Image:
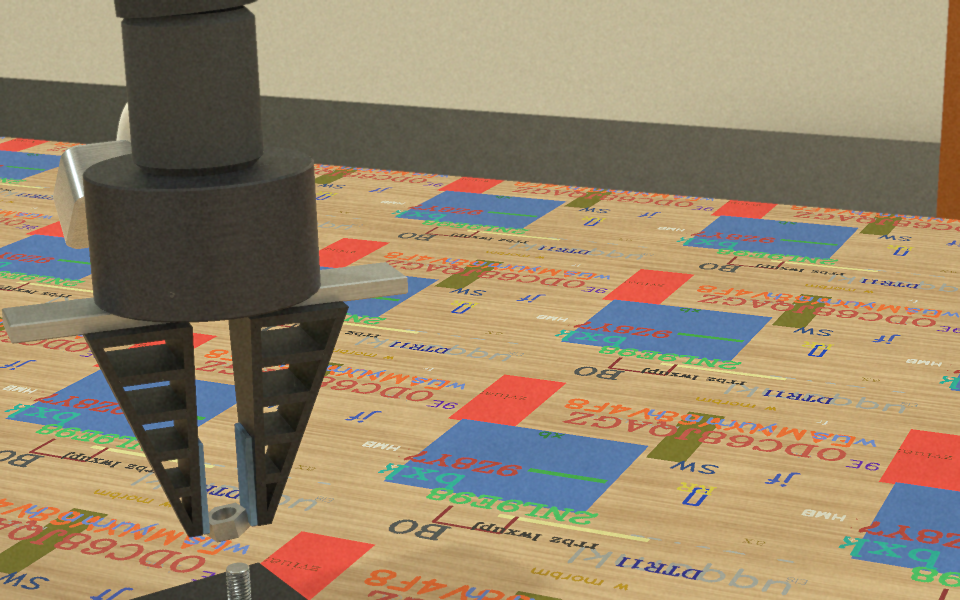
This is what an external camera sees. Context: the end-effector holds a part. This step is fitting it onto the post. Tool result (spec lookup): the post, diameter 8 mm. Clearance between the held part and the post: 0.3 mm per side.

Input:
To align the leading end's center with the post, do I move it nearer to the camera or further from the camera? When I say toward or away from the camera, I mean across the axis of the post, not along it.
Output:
nearer

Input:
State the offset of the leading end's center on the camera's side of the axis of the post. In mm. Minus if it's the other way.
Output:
-5

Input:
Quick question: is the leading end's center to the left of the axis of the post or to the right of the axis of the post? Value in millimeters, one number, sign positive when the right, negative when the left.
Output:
-2

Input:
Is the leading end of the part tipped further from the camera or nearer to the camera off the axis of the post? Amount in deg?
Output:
3° further

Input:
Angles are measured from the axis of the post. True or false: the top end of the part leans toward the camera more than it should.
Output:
True

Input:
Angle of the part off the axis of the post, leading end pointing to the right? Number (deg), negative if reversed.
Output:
11

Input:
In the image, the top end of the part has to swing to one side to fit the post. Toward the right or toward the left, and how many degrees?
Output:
Toward the right, 11°

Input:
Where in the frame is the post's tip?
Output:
(237, 567)

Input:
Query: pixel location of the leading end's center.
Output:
(229, 531)

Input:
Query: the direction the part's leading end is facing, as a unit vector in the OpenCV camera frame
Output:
[0.20, 0.91, 0.36]

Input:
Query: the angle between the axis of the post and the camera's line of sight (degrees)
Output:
65

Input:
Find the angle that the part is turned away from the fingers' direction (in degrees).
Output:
12

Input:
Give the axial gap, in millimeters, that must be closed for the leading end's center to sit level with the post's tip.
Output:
11 mm

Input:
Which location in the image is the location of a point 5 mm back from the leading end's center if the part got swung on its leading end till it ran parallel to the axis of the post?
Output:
(228, 517)

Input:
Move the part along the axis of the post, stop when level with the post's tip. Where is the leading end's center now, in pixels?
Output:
(231, 561)
